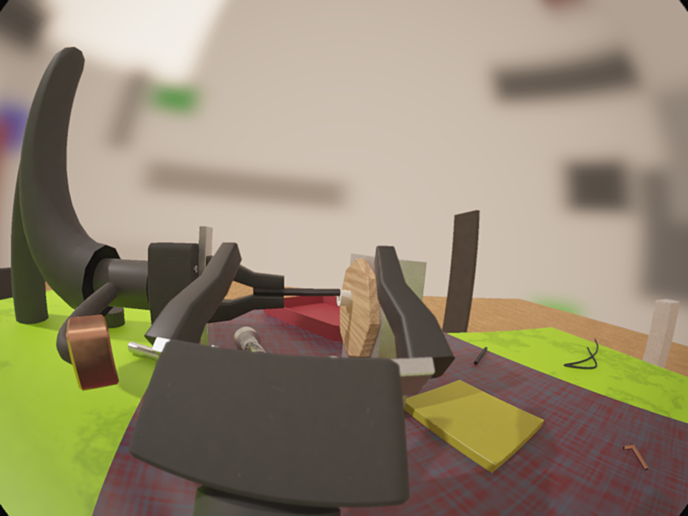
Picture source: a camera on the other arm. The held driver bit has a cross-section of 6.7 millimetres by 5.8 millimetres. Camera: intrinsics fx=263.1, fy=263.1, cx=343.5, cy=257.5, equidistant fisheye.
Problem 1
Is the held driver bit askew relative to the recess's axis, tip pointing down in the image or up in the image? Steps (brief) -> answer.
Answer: Tip at (339, 292)
50 mm back along its center line: (276, 291)
If it were straight, that would be at (277, 289)
The difference has a component of 2.4 px down in the image
At about 1.3 px/mm, that's 2.4 / 1.3 = 1.8 mm
Its back end leans asin(1.8 / 50) = 2° that way, so its tip points up in the image
Answer: Up
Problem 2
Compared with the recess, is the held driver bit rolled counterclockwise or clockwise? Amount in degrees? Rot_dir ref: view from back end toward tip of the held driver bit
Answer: Hard to tell from this view: probably between 30 deg clockwise and 27 deg counterclockwise. I'd look again from closer, or from another side.
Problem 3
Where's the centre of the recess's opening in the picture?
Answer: (338, 298)
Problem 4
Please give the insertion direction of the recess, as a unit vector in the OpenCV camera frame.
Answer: [0.96, 0.07, 0.26]
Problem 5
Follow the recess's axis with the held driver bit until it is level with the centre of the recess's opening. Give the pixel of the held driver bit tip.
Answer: (342, 292)
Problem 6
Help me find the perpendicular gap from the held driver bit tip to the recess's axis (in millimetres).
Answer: 11.5 mm
